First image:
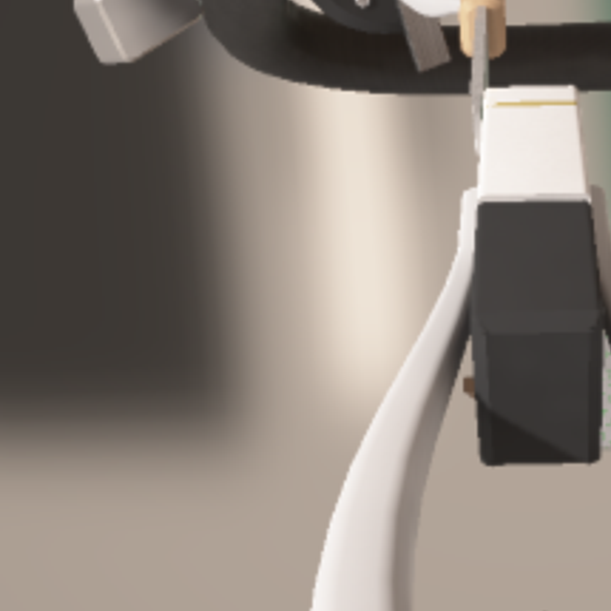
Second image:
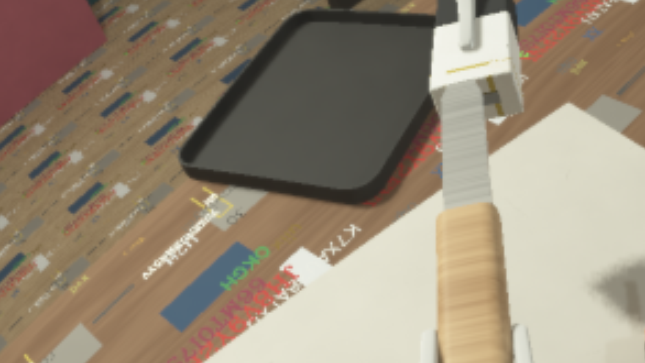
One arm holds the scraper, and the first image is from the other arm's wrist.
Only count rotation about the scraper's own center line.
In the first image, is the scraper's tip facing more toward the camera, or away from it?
toward

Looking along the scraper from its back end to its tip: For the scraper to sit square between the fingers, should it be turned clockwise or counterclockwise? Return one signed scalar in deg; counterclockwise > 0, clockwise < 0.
-12.0
